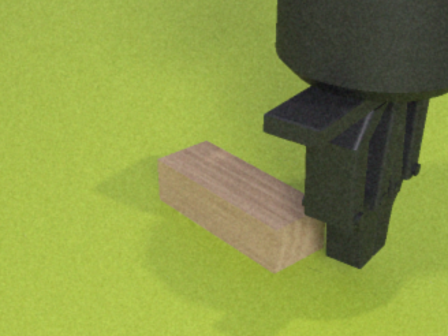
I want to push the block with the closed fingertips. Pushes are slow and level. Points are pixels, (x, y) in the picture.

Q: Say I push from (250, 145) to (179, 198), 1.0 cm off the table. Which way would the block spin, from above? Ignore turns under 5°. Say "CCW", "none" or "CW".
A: CCW
